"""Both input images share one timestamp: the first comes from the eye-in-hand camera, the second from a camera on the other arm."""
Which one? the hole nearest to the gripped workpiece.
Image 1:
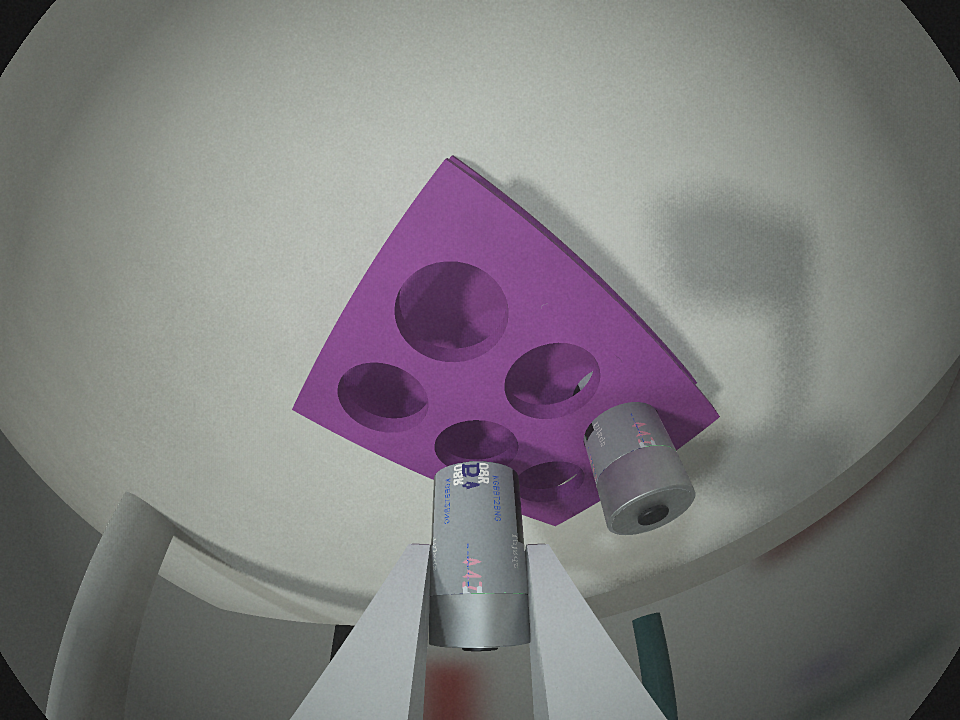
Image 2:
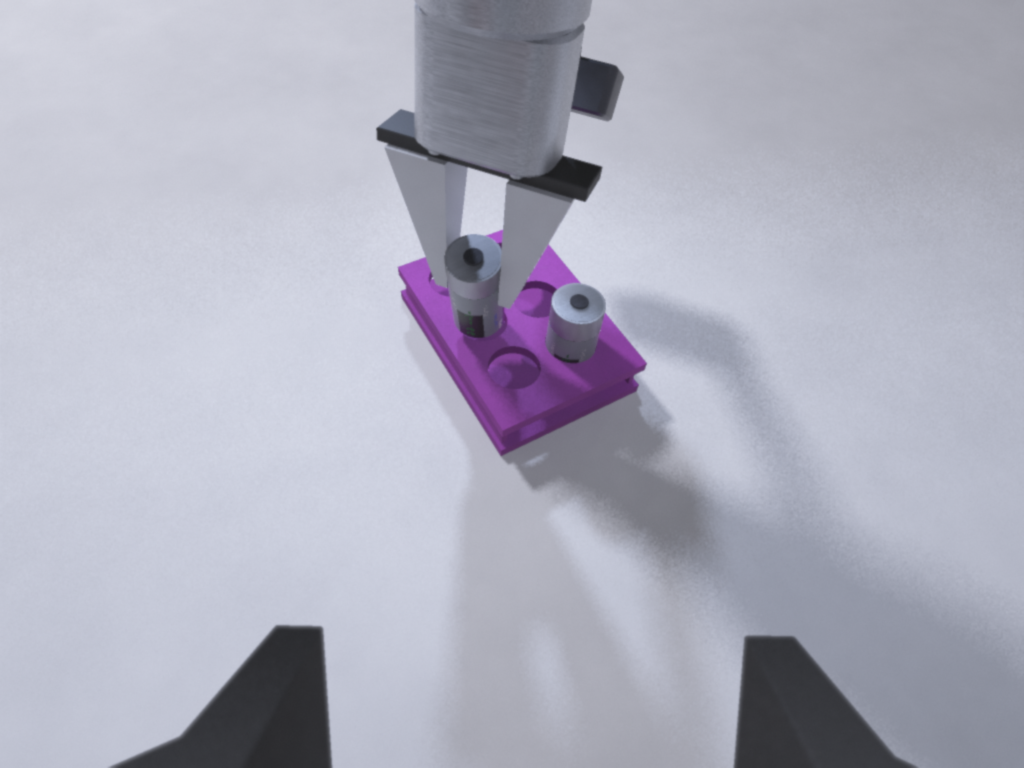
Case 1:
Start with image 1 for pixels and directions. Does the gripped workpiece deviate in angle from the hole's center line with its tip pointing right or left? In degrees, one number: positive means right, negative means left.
-1

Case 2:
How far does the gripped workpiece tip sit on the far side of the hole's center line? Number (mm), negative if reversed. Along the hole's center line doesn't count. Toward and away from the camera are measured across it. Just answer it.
+4.4

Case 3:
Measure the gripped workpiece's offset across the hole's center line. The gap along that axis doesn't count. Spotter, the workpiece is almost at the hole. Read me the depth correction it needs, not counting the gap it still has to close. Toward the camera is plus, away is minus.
+4.4 mm

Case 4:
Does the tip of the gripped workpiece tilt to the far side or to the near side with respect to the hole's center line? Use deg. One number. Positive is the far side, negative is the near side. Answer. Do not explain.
-10
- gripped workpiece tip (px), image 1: [476, 479]
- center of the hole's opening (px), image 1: [476, 449]
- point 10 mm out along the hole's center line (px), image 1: [476, 475]
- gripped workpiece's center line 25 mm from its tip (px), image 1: [477, 558]
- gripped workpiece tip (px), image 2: [478, 315]
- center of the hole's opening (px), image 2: [482, 320]
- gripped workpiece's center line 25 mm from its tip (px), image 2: [476, 288]
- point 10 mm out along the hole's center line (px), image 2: [482, 308]
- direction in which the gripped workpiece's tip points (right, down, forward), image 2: [0.01, 0.42, 0.91]
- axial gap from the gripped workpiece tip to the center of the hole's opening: 8.6 mm
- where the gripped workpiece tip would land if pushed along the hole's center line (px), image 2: [478, 326]
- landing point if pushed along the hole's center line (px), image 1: [476, 457]
